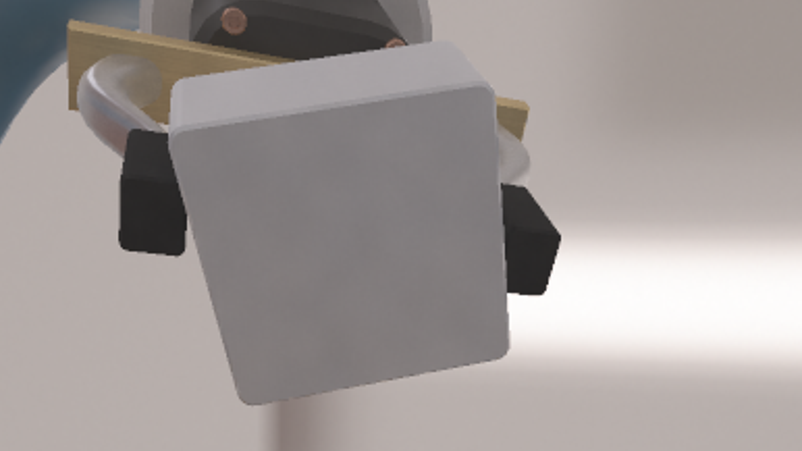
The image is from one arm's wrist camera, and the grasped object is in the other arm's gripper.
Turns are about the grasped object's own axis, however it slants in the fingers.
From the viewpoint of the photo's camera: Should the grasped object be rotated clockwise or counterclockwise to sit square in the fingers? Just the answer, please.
Clockwise

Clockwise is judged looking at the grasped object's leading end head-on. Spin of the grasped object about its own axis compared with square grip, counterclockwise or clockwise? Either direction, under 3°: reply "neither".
Counterclockwise

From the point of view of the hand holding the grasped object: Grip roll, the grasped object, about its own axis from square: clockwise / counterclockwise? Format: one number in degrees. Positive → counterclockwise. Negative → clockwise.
-18

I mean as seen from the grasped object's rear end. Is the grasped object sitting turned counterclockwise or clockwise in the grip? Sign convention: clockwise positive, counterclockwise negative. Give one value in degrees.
+18
